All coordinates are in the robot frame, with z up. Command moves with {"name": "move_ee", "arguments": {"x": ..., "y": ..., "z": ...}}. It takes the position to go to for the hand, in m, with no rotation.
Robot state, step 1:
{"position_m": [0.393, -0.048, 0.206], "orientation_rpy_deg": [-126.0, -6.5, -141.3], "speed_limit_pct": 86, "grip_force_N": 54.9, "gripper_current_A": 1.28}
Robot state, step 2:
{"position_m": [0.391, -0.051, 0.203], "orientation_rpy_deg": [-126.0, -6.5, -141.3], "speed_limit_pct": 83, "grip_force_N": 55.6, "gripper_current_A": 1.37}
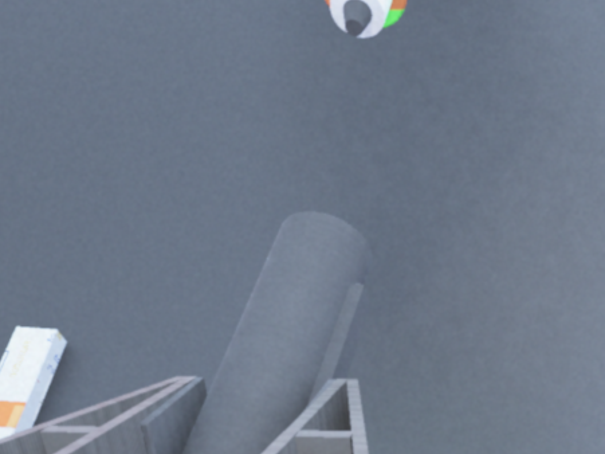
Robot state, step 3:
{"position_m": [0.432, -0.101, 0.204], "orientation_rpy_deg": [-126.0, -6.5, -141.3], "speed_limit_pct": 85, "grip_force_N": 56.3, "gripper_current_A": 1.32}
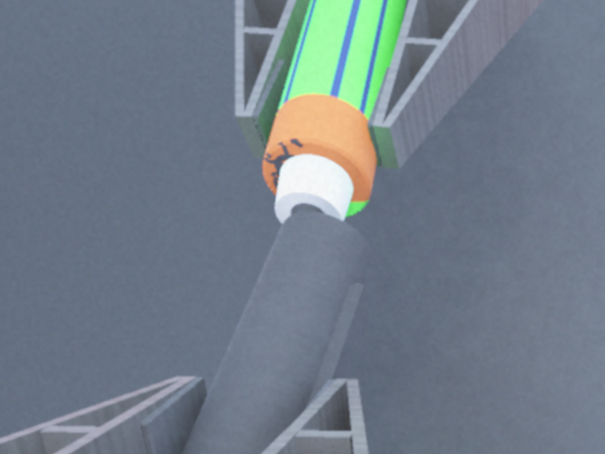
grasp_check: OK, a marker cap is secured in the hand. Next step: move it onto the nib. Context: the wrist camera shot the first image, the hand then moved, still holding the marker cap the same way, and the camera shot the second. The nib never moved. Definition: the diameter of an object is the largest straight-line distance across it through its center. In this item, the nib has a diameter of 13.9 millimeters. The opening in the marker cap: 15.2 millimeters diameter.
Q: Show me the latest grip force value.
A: 56.3 N

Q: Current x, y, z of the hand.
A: [0.432, -0.101, 0.204]

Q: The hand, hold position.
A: {"name": "move_ee", "arguments": {"x": 0.432, "y": -0.101, "z": 0.204}}

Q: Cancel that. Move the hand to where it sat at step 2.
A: {"name": "move_ee", "arguments": {"x": 0.391, "y": -0.051, "z": 0.203}}
